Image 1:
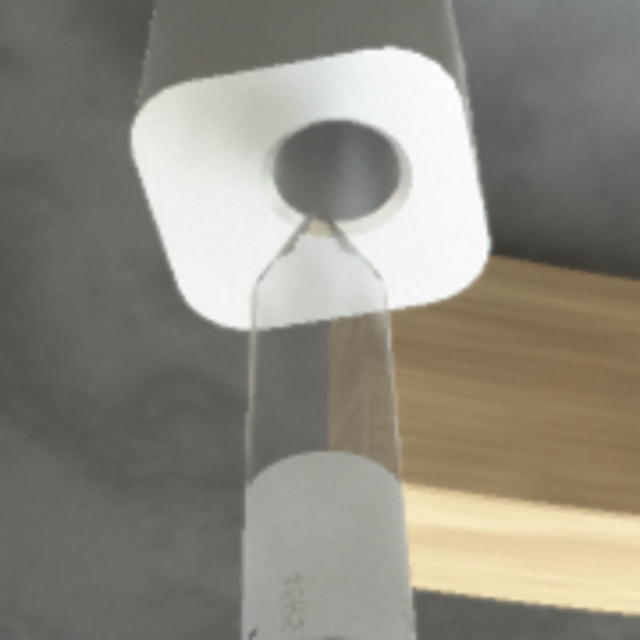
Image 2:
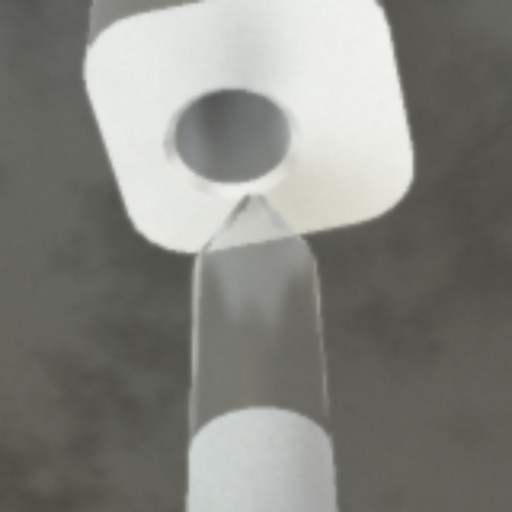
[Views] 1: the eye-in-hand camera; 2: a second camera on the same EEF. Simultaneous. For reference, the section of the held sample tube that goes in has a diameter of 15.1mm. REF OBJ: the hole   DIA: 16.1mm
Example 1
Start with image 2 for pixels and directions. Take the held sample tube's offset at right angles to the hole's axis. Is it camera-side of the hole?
No.

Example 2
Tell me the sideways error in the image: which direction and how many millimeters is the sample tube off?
Right, 2 mm

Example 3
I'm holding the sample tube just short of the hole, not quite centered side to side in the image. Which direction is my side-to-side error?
Rightward.

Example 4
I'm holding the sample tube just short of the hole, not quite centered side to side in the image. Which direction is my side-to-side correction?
Leftward.
